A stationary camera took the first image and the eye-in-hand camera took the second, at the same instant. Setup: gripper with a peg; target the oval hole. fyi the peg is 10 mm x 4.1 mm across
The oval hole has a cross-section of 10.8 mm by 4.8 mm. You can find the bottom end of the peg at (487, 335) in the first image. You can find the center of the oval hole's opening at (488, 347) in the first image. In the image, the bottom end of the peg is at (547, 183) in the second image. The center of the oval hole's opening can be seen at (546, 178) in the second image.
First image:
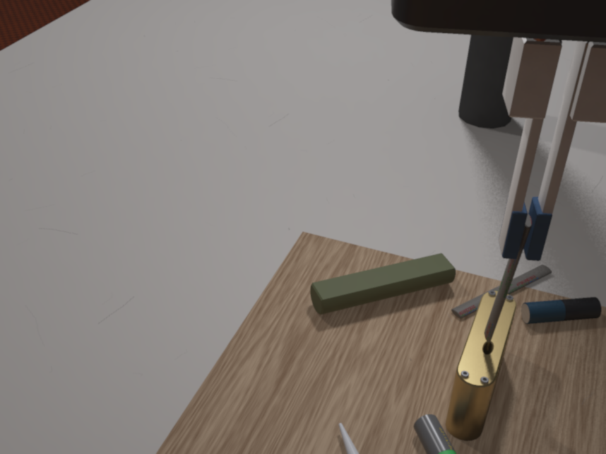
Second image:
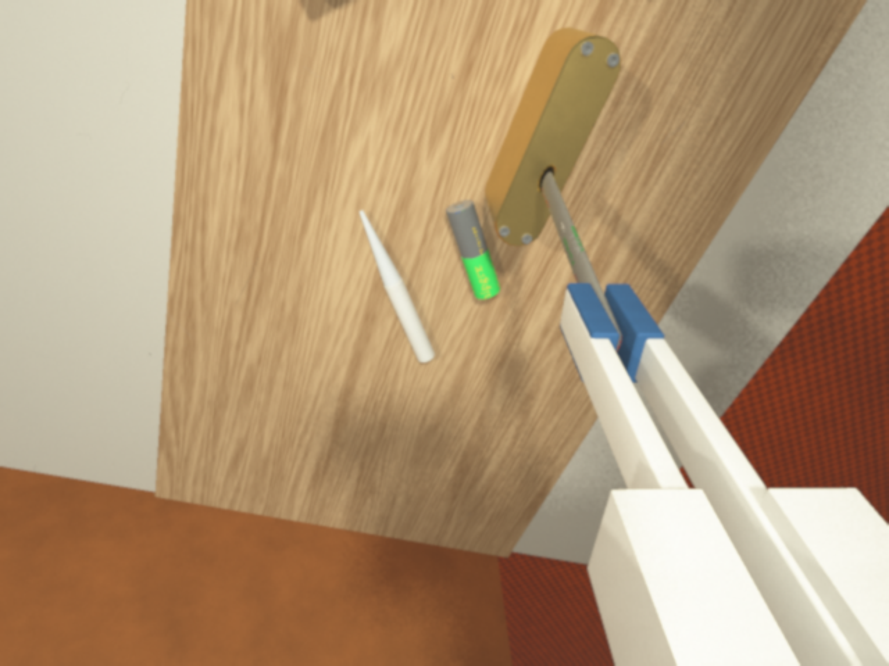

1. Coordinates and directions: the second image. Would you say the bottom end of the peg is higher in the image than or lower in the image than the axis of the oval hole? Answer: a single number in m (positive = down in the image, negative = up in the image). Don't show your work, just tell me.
-0.0007
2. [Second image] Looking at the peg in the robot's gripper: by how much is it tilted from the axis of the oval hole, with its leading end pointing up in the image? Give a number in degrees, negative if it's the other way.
10
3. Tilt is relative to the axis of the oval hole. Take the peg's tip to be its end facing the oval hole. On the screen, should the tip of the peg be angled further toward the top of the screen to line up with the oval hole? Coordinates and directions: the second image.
No
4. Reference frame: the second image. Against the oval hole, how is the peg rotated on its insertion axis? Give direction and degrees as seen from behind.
Anticlockwise 18°
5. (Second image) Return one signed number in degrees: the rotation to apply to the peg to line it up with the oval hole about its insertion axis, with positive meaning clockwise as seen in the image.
18
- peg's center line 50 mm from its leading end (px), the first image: (508, 275)
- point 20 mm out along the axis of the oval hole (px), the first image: (494, 320)
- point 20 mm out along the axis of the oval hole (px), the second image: (557, 195)
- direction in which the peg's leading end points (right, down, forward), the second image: [-0.05, -0.68, 0.73]
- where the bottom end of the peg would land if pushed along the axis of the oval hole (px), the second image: (543, 177)
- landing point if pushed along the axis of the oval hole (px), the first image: (485, 346)
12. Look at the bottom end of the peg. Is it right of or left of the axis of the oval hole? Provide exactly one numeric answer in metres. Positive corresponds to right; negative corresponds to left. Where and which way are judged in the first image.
-0.0016
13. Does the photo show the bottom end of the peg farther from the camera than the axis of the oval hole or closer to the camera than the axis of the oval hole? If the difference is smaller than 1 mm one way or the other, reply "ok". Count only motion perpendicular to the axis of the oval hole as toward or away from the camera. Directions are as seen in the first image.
ok
